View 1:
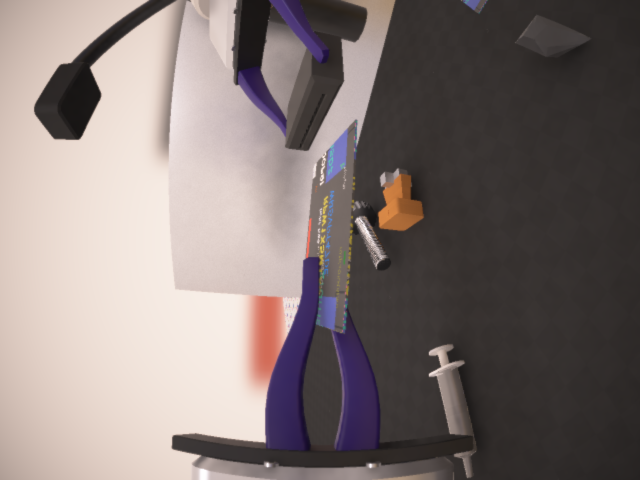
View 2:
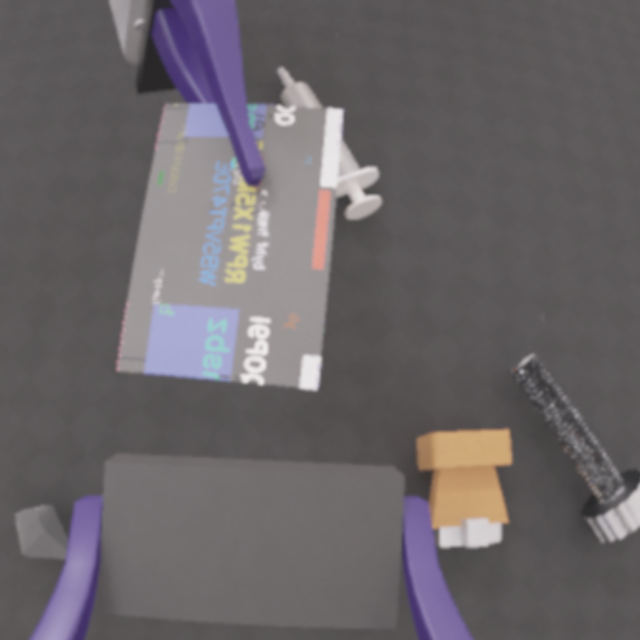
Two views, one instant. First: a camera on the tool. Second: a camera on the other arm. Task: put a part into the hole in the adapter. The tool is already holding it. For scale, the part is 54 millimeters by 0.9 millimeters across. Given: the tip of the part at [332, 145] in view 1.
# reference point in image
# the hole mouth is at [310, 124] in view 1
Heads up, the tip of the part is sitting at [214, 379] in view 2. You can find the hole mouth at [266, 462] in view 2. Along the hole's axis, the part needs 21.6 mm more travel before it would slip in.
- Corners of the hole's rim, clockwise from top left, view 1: [322, 96], [324, 96], [301, 147], [299, 147]
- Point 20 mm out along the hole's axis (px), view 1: [310, 154]
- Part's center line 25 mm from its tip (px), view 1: [328, 192]
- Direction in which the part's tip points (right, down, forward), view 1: [0.08, -0.98, 0.19]
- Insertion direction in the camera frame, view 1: [0.00, -0.97, 0.23]
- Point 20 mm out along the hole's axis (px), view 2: [270, 381]
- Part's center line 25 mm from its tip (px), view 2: [225, 288]
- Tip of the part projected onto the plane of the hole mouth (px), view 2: [209, 461]
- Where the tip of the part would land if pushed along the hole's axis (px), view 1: [331, 111]
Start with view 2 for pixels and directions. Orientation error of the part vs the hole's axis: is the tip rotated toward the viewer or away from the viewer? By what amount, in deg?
4° away
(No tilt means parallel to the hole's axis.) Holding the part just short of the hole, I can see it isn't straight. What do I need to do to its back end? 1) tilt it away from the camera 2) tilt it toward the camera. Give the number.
1
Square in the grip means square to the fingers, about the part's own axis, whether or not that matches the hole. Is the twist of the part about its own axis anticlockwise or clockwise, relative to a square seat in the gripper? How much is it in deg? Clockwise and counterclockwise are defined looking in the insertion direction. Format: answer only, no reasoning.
21° clockwise
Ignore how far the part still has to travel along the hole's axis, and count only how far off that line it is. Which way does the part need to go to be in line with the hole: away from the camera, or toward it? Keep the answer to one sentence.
It needs to go toward the camera.
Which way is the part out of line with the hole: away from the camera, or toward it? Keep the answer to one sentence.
It is out of line away from the camera.
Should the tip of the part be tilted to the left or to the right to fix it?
The tip should be tilted to the right.
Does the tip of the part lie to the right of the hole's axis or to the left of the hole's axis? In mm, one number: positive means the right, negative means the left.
-14.3
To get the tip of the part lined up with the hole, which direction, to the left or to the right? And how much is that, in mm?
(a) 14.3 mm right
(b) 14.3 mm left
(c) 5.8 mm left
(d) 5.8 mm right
a
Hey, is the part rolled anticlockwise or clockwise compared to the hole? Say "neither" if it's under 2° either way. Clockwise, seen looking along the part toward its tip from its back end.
Clockwise
